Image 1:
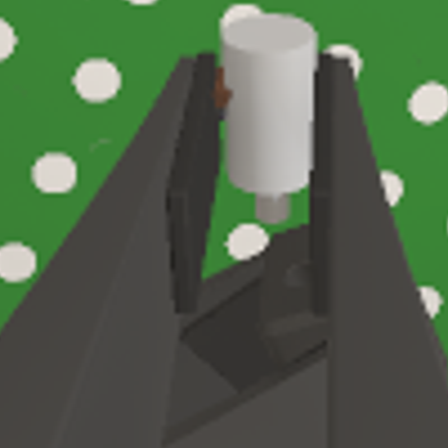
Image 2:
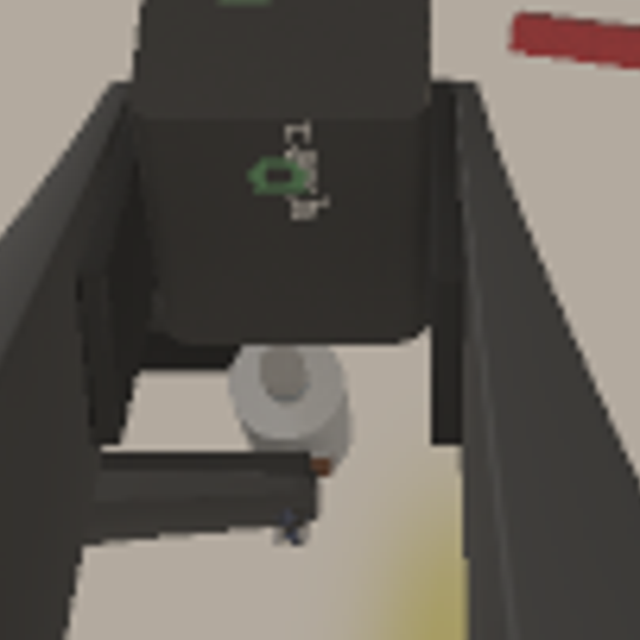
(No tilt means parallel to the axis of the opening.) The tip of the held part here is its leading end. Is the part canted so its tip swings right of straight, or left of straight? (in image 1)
Left

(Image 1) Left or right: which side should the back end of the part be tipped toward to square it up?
Left

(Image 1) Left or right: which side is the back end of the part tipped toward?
Right
